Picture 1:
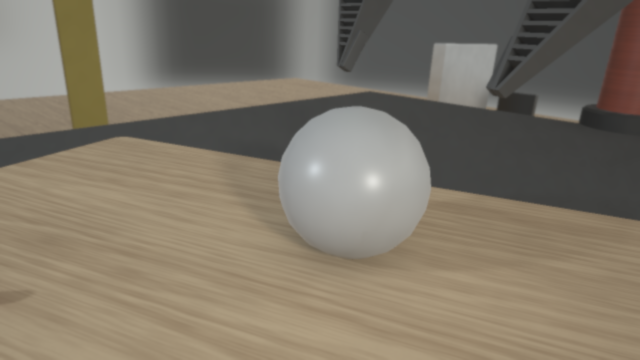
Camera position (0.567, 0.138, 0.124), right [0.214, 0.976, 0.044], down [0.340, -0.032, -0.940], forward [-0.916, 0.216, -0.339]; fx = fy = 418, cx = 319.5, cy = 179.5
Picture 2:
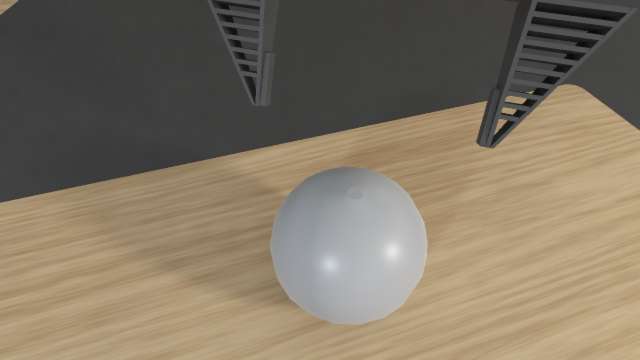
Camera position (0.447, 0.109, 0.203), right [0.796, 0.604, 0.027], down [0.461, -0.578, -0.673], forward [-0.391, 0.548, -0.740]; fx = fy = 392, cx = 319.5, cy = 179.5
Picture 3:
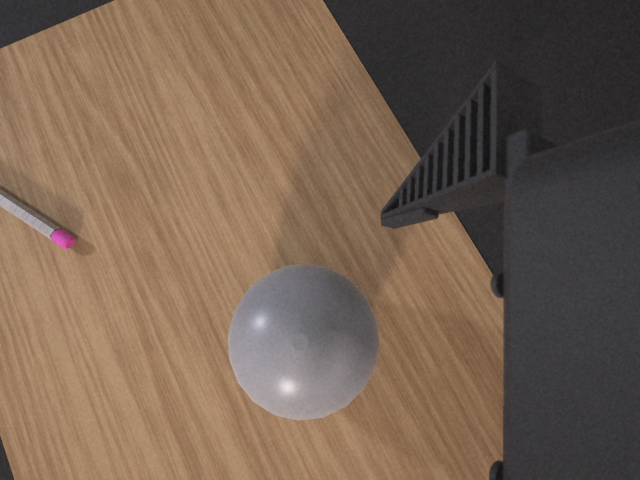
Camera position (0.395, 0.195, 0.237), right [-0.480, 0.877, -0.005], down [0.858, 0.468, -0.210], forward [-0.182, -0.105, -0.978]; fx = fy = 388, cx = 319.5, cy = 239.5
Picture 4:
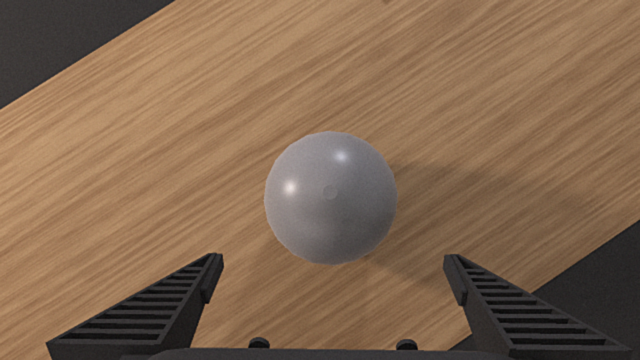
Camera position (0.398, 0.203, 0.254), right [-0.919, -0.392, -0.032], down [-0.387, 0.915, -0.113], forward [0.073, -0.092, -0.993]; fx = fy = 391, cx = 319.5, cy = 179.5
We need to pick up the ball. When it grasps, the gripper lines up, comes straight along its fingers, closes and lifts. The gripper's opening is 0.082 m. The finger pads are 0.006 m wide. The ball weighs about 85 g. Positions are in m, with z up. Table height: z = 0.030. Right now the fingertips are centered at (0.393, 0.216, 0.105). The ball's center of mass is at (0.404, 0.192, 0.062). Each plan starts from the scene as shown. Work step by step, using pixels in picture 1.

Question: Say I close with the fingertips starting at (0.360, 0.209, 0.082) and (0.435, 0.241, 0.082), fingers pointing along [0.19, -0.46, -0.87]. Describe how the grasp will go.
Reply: Open fingertips: (363, 117) and (505, 158)
Their height above the table: 0.052 m
Way in: clear.
Between the pads: nothing. They close 0.005 m short of it.
Answer: The fingers miss it, and close on air.

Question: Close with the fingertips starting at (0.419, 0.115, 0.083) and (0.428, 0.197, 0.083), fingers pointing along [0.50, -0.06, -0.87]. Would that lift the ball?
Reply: Open fingertips: (157, 147) and (389, 150)
Their height above the table: 0.053 m
Way in: a finger hits the ball at (386, 132).
Answer: No.

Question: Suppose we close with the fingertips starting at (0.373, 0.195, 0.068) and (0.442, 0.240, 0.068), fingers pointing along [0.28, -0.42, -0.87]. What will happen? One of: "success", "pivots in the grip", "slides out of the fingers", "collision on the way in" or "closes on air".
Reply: Open fingertips: (342, 150) and (507, 198)
Their height above the table: 0.038 m
Way in: a finger hits the ball at (341, 142).
Answer: collision on the way in

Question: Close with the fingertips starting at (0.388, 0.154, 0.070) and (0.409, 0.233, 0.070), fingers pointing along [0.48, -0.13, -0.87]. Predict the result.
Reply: Open fingertips: (262, 155) and (448, 166)
Their height above the table: 0.040 m
Way in: clear.
The fingers overlap it by 0.023 m from their tips.
Width at the pads: 0.060 m
Once gripped, the pads press on it about 15° from head-on.
Weight: about 85 g
Center of mass: (353, 182)
The pads can hold that.
Answer: It's held firmly, and lifts cleanly.

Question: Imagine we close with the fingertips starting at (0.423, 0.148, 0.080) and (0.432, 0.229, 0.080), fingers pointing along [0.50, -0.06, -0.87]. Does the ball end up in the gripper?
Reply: Open fingertips: (254, 158) and (472, 160)
Their height above the table: 0.050 m
Way in: clear.
The fingers overlap it by 0.016 m from their tips.
They meet a corner or a slope.
That's too steep for friction to hold.
Answer: No

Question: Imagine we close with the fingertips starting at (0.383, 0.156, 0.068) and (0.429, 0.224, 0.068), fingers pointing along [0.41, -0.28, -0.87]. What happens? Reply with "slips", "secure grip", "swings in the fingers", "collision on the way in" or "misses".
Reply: Open fingertips: (265, 156) and (450, 187)
Their height above the table: 0.038 m
Way in: clear.
The fingers overlap it by 0.029 m from their tips.
Width at the pads: 0.062 m
Once gripped, the pads press on it about 10° from head-on.
Weight: about 85 g
Center of mass: (353, 182)
The pads can hold that.
Answer: secure grip
